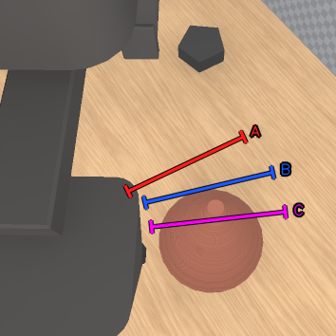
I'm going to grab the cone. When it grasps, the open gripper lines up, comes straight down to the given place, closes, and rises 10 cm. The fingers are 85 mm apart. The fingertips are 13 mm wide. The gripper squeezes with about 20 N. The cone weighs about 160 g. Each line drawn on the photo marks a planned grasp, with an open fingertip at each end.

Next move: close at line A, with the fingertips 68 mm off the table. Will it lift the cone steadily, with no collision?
No
